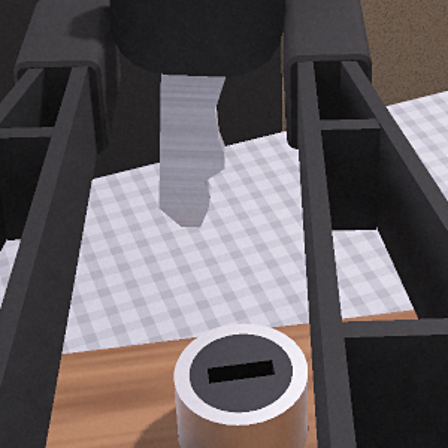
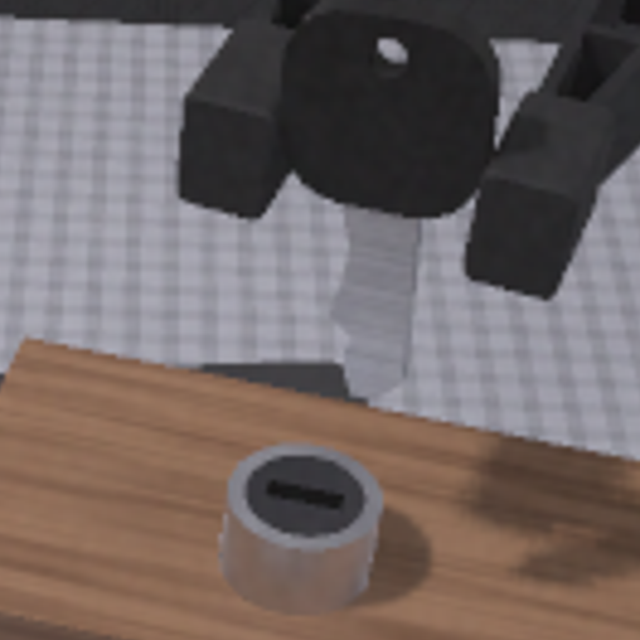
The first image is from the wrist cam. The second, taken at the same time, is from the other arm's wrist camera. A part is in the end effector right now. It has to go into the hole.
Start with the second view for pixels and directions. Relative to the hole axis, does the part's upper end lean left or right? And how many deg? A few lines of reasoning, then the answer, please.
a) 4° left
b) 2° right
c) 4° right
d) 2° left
Lower end at (364, 391)
30 mm back along its center line: (384, 153)
If it were straight, that would be at (405, 156)
The difference has a component of 21.6 px left
At about 10.09 px/mm, that's 21.6 / 10.09 = 2.1 mm
Its upper end leans asin(2.1 / 30) = 4° that way, so its lower end points right
So: a

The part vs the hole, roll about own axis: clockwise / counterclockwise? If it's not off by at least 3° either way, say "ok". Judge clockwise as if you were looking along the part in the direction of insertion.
Clockwise

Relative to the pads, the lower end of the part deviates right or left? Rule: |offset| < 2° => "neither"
Right

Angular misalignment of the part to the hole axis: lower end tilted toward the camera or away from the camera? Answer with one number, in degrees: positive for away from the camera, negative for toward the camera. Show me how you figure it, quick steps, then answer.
Lower end at (364, 391)
30 mm back along its center line: (384, 153)
If it were straight, that would be at (405, 156)
The difference has a component of 1.3 px away from the camera
At about 5.65 px/mm, that's 1.3 / 5.65 = 0.2 mm
Its upper end leans asin(0.2 / 30) = 0° that way
So: 0

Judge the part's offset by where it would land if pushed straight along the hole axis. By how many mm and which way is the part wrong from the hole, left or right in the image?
4.9 mm right

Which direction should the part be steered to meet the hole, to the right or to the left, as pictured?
It should be steered to the left.

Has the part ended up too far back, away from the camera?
No

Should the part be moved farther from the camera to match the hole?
Yes

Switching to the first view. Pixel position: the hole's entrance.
(241, 371)

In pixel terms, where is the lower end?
(191, 222)

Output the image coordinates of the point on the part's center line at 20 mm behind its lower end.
(195, 98)

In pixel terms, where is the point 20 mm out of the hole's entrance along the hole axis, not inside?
(237, 262)

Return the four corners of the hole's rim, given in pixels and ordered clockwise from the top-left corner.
(207, 368), (272, 360), (275, 375), (209, 383)

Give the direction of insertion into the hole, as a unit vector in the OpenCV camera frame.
[0.00, 0.88, 0.47]

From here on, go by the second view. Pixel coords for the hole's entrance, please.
(304, 495)

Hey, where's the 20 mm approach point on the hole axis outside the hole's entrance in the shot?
(324, 365)

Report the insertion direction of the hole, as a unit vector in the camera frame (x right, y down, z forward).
[-0.03, 0.65, 0.76]

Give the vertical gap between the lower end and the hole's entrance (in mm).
22.5

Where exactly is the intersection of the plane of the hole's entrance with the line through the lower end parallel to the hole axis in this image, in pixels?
(339, 539)

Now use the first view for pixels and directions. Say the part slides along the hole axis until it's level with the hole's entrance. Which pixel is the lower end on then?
(198, 344)
